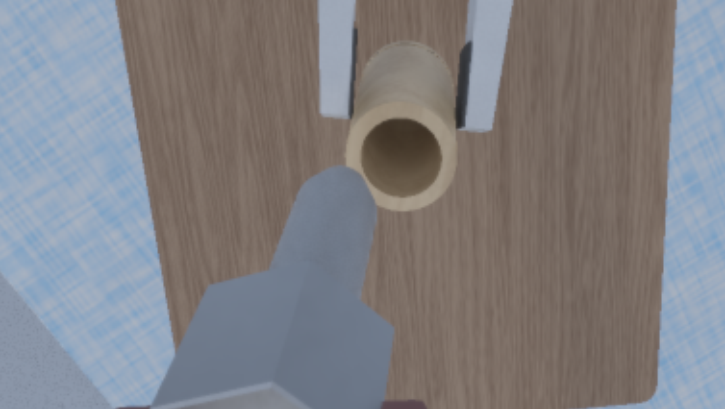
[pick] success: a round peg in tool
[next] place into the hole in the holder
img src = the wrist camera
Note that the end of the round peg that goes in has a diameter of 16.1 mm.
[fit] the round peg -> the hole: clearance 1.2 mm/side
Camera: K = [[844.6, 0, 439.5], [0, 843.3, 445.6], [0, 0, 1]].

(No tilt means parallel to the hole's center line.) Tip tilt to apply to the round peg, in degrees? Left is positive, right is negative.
+2.1°
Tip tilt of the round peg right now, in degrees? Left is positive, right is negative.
-2.1°
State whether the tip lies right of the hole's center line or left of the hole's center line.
left
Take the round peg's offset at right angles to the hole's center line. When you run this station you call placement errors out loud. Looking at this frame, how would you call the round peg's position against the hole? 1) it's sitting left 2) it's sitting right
1
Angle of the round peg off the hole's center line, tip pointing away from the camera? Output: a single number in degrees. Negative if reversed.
-0.8
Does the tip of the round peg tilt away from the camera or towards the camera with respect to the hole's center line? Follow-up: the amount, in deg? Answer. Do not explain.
towards, 0.8 deg
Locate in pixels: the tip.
(342, 190)
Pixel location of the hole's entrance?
(401, 158)
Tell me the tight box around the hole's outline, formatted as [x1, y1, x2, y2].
[360, 117, 441, 197]
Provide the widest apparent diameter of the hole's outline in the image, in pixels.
82 px
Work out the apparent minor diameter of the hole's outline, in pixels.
79 px
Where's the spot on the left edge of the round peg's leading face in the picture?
(317, 185)
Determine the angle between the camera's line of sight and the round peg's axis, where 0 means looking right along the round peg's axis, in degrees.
25.5 deg
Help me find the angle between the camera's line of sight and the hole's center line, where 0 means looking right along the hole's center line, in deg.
21.8 deg
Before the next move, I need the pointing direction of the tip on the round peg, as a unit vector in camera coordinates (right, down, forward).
[0.04, -0.65, 0.75]
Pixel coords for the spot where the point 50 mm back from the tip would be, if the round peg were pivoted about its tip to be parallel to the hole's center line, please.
(315, 321)
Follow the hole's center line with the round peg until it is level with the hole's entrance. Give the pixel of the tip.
(350, 150)
